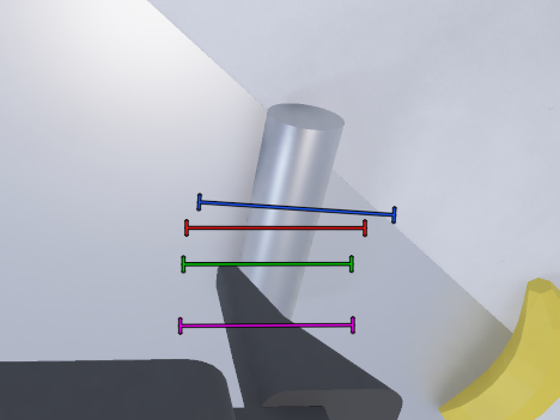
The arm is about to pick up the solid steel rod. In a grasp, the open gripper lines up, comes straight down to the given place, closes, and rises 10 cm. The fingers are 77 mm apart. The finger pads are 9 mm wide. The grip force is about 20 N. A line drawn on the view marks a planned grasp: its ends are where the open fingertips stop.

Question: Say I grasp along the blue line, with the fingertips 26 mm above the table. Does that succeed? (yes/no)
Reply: no
